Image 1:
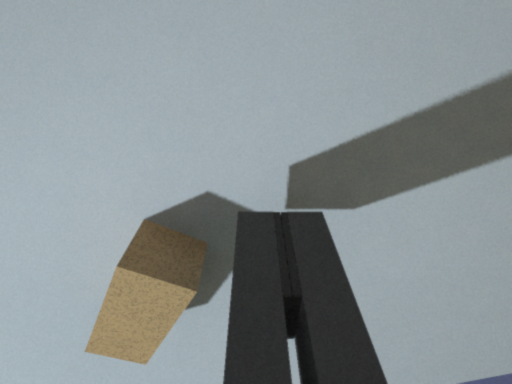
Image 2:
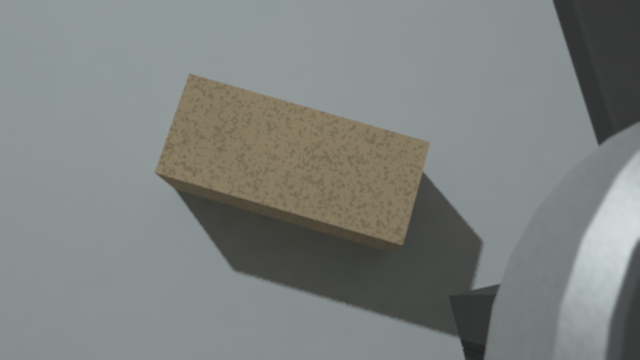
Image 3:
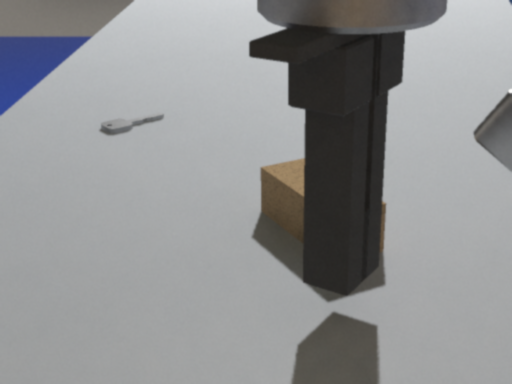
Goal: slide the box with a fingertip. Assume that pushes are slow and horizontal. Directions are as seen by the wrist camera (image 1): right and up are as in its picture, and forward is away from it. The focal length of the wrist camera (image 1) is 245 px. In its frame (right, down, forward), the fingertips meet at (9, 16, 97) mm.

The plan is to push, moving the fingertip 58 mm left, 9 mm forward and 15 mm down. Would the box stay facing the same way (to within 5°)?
No

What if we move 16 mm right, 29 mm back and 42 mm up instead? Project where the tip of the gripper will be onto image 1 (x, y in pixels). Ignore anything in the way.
(343, 100)

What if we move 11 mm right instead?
(304, 233)

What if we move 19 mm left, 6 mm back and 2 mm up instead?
(229, 230)
